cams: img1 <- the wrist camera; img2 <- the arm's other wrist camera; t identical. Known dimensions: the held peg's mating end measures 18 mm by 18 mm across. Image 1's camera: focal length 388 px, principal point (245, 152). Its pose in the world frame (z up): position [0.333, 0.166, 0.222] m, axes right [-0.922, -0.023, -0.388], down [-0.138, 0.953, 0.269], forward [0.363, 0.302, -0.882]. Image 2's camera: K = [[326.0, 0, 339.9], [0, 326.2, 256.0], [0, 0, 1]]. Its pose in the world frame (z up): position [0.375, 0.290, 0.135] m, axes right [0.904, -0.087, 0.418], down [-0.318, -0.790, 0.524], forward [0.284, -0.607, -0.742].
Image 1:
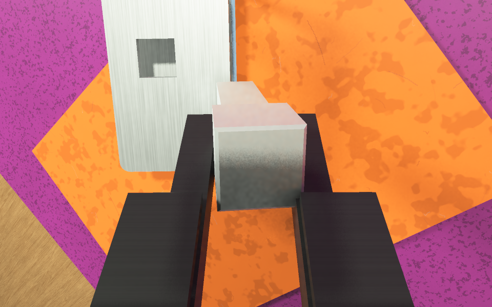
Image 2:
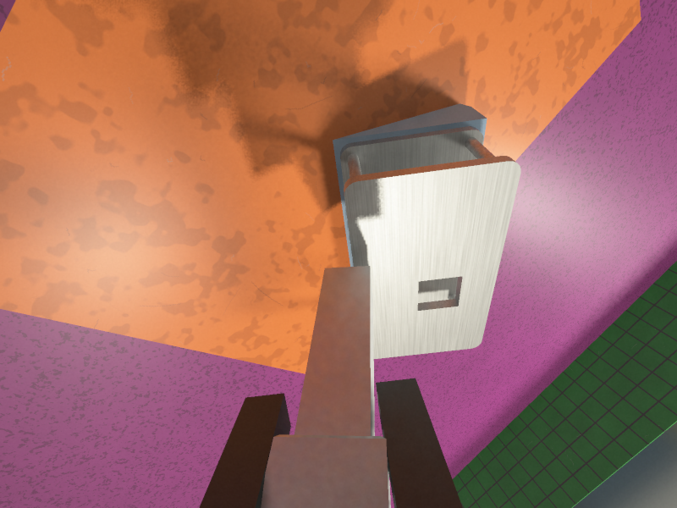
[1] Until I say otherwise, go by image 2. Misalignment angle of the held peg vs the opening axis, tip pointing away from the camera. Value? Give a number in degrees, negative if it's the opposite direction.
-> 4.2
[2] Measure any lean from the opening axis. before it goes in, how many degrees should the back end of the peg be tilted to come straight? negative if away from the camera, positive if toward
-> -4.2°
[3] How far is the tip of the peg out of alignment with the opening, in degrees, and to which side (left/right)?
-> 5.5 degrees, right
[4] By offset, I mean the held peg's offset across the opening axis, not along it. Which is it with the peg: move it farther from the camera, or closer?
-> Move it farther from the camera, 26.4 mm.
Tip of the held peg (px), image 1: (234, 99)
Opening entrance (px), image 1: (156, 58)
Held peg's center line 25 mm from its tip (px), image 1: (239, 111)
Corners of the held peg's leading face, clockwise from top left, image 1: (216, 82), (252, 81), (252, 116), (217, 117)
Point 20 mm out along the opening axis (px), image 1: (146, 60)
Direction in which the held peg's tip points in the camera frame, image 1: [-0.10, -0.34, 0.94]
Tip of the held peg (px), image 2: (349, 284)
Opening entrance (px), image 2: (439, 294)
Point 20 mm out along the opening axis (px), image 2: (452, 328)
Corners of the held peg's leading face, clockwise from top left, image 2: (324, 268), (370, 265), (373, 299), (330, 301)
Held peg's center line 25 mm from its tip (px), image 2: (346, 331)
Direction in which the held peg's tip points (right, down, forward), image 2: [0.07, -0.58, 0.81]
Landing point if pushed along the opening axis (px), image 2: (348, 271)
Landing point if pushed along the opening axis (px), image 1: (235, 97)
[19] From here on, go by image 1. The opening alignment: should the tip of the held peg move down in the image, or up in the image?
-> Up
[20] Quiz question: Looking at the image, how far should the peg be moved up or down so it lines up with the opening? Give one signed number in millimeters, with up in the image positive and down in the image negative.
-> +19.8 mm
